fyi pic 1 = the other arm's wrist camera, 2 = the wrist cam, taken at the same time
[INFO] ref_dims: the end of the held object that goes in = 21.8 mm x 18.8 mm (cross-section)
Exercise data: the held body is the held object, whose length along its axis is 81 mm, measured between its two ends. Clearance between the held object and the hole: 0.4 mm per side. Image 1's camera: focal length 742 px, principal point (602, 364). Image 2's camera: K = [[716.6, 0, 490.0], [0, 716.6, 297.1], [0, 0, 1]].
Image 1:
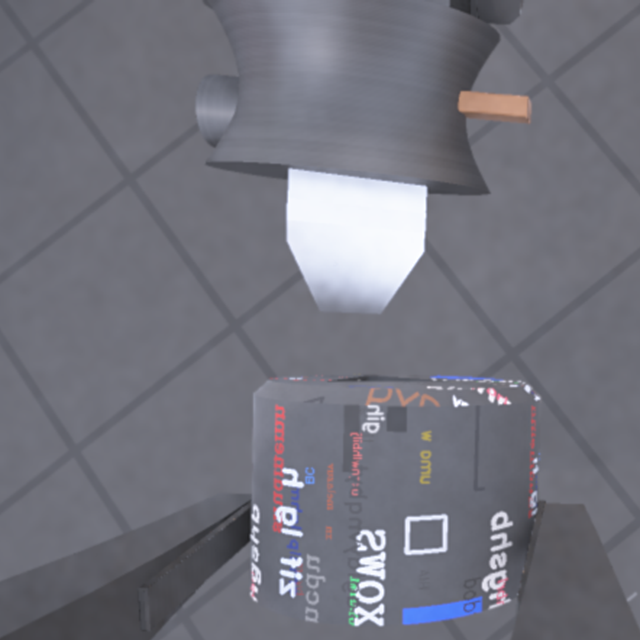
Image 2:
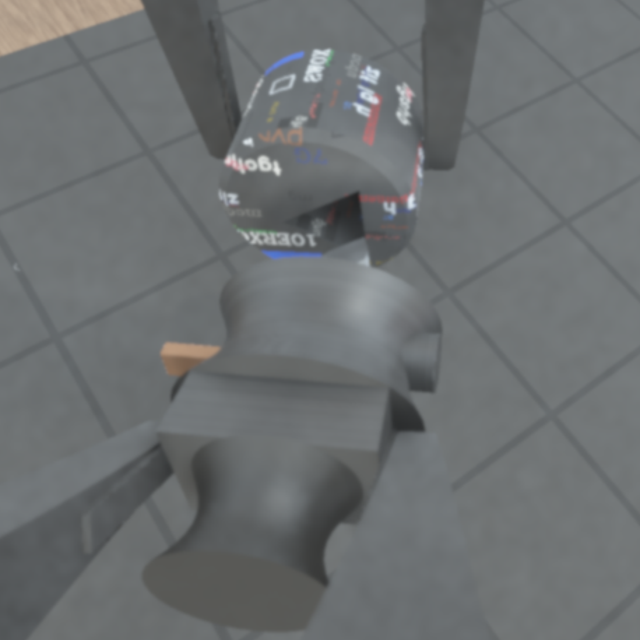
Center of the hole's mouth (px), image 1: (386, 379)
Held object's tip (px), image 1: (347, 311)
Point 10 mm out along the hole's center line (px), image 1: (387, 323)
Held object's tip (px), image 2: (353, 252)
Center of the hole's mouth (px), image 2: (336, 224)
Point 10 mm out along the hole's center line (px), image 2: (329, 254)
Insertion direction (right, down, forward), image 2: [0.03, -0.76, 0.65]
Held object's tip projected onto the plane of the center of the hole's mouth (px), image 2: (361, 217)
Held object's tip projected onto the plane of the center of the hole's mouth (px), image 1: (345, 378)
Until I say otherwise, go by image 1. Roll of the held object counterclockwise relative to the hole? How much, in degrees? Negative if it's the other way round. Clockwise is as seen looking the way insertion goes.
0.0
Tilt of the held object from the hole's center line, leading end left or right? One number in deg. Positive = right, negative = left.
-1.0
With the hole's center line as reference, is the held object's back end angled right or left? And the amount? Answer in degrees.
Right, 1.0°
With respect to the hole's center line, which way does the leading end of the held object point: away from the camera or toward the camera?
Away
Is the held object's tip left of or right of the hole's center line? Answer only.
Left
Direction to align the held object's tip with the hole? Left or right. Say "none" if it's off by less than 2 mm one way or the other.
Right
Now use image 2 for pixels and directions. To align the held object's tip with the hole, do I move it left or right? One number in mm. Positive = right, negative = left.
-5.3
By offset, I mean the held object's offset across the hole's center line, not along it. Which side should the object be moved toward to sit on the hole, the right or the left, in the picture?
left
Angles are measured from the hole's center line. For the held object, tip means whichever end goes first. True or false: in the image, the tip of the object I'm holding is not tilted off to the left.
True
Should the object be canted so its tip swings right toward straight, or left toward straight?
Left
